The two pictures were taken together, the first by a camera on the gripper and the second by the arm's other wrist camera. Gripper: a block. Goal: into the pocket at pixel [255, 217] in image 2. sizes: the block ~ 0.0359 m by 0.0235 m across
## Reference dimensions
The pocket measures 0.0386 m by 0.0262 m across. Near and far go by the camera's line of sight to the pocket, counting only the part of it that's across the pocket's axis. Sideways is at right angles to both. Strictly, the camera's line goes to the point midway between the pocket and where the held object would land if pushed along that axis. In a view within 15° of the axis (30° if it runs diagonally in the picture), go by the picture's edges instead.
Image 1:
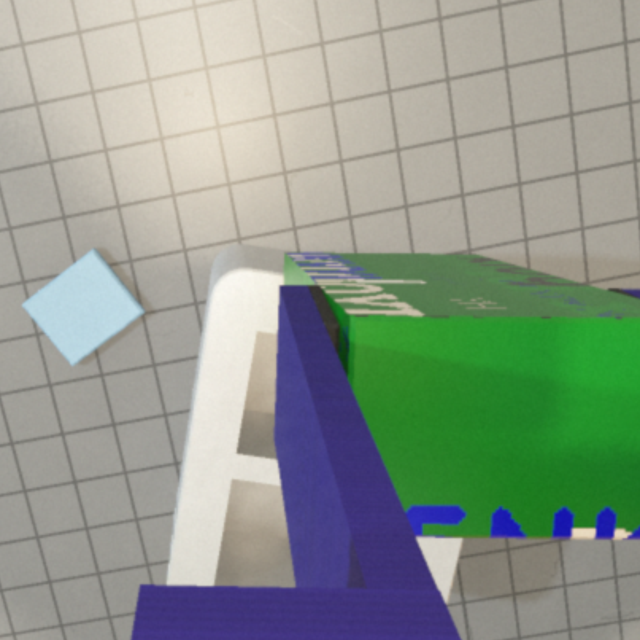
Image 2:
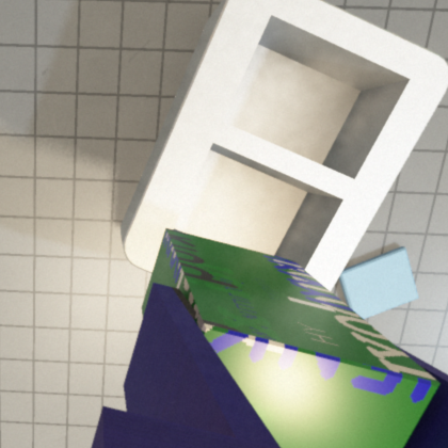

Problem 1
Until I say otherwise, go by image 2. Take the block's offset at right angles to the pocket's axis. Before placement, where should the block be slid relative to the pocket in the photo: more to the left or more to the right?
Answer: It should be slid more to the right.
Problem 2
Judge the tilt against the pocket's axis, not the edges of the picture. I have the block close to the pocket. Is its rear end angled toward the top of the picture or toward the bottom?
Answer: Bottom
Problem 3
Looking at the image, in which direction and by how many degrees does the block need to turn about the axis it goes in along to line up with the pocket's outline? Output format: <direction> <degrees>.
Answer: clockwise 8
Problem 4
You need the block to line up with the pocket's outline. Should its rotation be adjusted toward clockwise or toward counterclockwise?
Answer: It should be adjusted toward clockwise.
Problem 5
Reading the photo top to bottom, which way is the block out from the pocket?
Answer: Toward the bottom
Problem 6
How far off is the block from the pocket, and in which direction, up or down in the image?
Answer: 18.0 mm down
